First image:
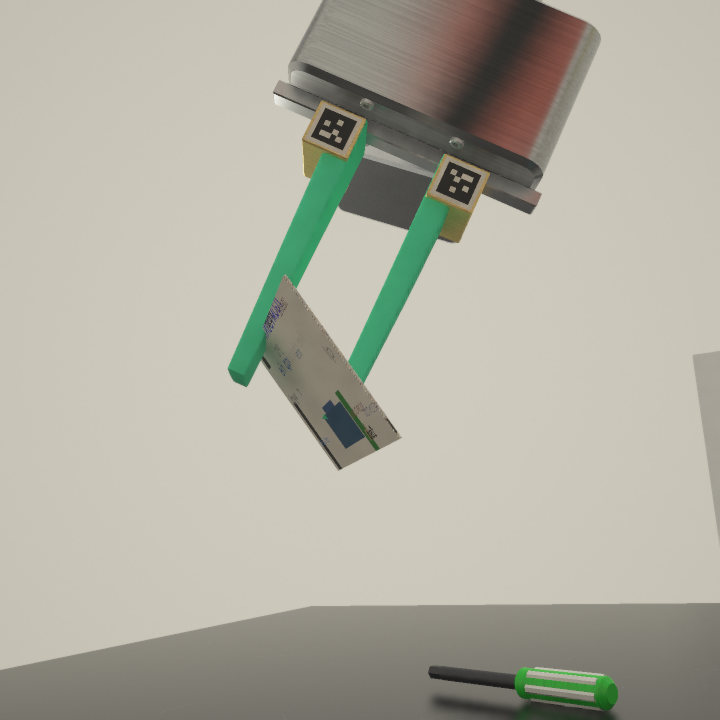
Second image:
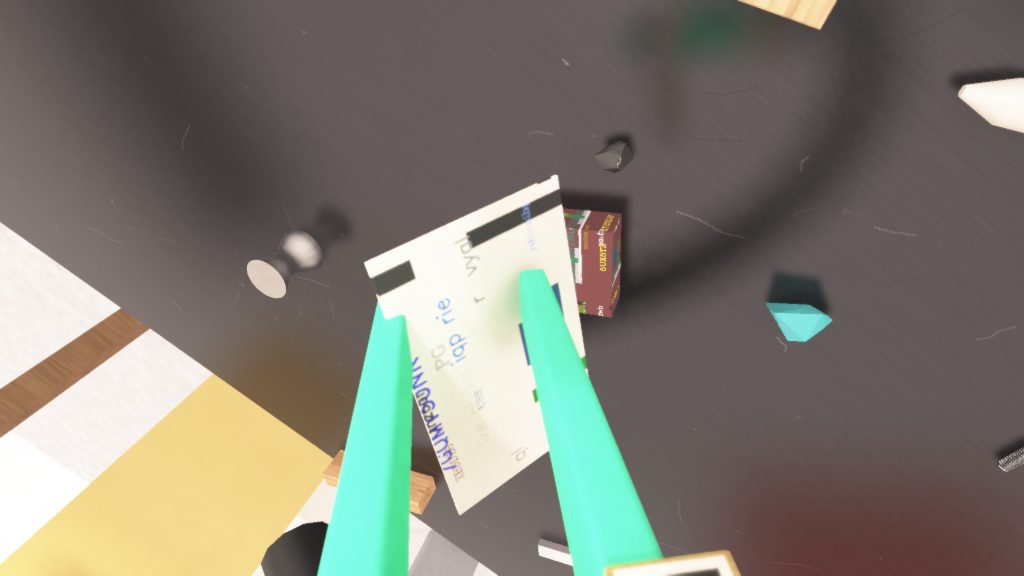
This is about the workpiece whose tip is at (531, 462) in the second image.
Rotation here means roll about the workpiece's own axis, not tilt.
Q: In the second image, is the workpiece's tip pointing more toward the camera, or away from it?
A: away
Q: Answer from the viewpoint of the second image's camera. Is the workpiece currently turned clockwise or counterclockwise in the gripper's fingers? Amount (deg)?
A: counterclockwise, 29°
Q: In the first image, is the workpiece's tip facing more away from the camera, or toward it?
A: toward
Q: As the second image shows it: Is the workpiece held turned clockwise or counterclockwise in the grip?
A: counterclockwise
